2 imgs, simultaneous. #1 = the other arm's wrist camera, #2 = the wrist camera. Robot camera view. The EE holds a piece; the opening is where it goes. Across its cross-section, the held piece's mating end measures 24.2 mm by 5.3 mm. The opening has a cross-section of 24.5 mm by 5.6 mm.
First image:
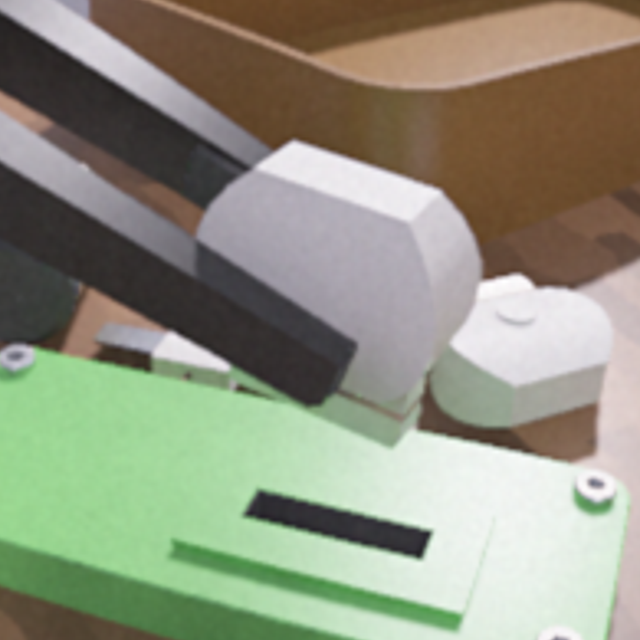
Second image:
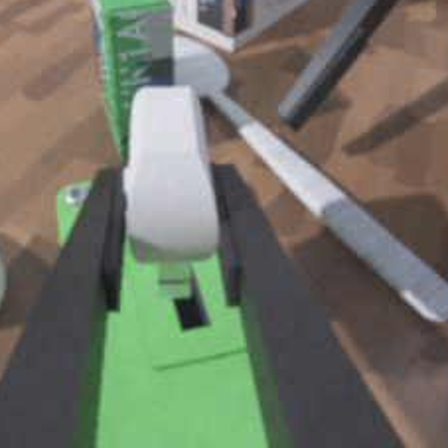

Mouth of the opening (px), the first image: (337, 523)
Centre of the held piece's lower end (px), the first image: (319, 403)
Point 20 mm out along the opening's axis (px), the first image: (342, 402)
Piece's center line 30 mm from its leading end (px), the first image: (346, 193)
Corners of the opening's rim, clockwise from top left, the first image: (258, 489), (432, 531), (421, 559), (243, 515)
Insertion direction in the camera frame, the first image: [0.01, 0.80, 0.60]
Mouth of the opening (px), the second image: (182, 281)
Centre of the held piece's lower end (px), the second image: (172, 251)
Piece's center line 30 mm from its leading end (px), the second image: (167, 125)
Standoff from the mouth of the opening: 17.0 mm
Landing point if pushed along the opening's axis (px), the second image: (174, 297)
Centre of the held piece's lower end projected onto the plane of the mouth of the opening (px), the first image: (317, 504)

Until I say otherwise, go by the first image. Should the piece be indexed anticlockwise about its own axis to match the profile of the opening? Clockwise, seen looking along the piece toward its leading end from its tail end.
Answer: Yes

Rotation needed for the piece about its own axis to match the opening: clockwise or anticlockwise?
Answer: Anticlockwise

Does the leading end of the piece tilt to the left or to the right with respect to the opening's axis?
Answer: Left

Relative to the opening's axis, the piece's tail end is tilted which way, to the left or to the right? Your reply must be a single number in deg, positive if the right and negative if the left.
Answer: 4.8

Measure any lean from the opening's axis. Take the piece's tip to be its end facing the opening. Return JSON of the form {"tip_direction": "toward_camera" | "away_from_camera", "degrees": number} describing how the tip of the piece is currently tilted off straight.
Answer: {"tip_direction": "away_from_camera", "degrees": 2.8}

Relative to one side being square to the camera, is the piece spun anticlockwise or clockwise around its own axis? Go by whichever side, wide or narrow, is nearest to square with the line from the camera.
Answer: Clockwise

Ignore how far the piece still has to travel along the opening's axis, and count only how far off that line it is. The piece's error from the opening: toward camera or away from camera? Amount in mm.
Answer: Away from camera, 3.6 mm.

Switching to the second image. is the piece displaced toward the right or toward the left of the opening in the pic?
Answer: toward the left

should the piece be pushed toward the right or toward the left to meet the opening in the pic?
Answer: toward the right
